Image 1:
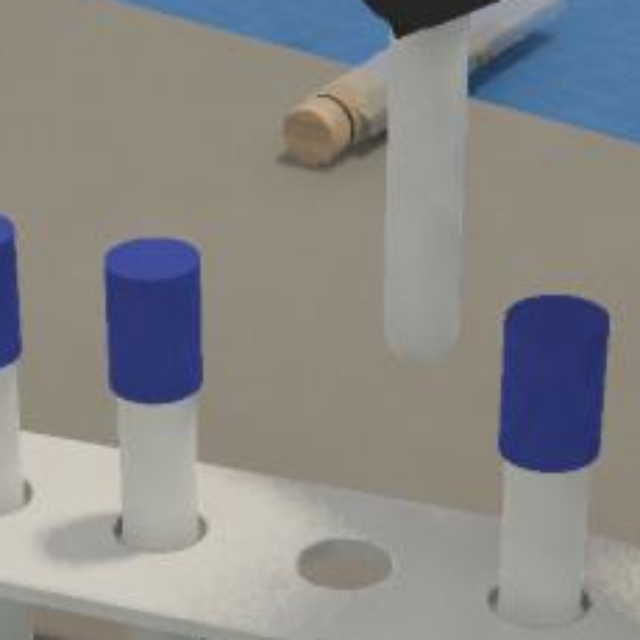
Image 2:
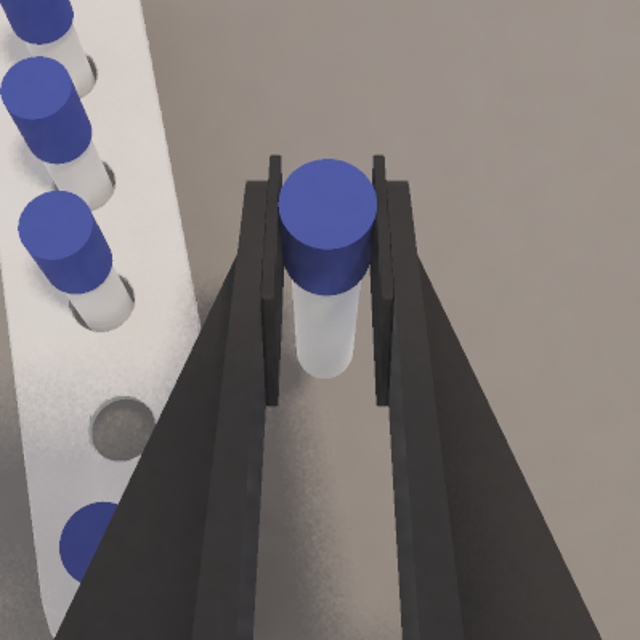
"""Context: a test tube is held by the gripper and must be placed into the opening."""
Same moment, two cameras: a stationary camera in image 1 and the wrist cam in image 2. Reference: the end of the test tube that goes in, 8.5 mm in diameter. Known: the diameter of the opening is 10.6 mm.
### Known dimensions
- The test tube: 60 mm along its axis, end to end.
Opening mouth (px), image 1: [344, 562]
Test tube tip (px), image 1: [419, 358]
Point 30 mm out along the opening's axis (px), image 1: [347, 319]
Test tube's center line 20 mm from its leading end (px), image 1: [424, 202]
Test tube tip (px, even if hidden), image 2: [324, 357]
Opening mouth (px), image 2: [122, 427]
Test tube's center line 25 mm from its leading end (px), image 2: [325, 308]
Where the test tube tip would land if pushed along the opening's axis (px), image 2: [324, 370]
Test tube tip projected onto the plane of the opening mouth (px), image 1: [418, 415]
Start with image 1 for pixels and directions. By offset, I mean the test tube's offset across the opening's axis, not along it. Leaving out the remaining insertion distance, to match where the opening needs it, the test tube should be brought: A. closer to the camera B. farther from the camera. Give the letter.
A
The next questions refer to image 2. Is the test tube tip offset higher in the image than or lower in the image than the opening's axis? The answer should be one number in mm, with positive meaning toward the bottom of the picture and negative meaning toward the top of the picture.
-9.4
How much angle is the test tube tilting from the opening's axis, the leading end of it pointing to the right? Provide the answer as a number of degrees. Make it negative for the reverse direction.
0
